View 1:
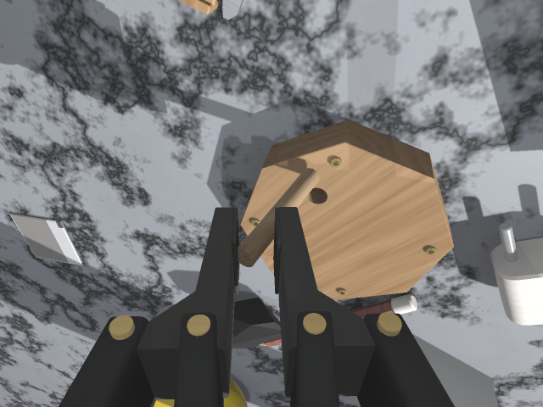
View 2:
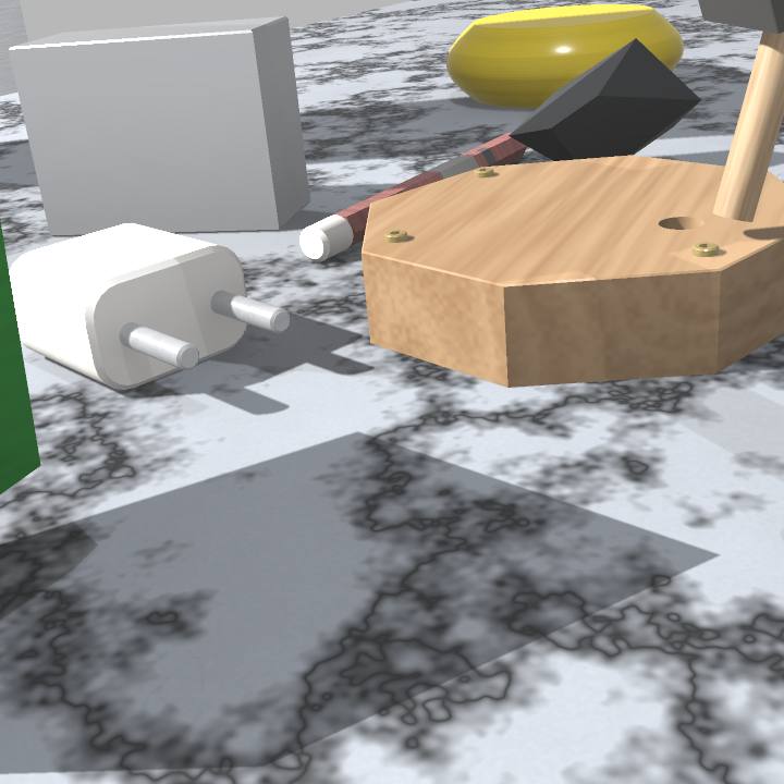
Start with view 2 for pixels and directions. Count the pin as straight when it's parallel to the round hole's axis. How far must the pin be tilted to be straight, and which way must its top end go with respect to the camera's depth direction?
9.5 degrees, top end toward the camera

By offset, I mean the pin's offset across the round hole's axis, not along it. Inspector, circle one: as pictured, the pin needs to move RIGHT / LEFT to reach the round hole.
Left

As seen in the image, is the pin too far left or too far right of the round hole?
Too far right

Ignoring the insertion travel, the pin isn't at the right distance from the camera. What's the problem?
It's too close to the camera.

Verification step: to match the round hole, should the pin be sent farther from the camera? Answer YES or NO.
YES

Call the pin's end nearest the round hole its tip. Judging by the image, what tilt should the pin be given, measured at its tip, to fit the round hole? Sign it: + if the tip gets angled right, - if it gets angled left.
13.2°
